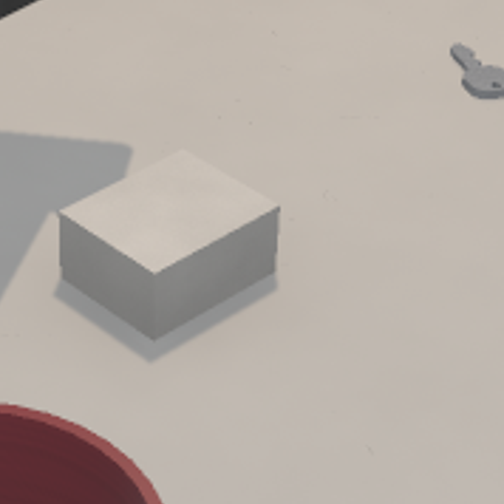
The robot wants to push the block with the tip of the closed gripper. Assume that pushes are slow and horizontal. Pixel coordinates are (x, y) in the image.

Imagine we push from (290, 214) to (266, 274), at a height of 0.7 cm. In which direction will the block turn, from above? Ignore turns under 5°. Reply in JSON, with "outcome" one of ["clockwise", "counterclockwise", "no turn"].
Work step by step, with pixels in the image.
In the image, it goes mostly down.
The center of mass is at (168, 241). Projected to the push's height, it's at (168, 256).
The push's line passes right of the center of mass.
Pushing down, right of the center of mass, turns it clockwise.
Answer: {"outcome": "clockwise"}
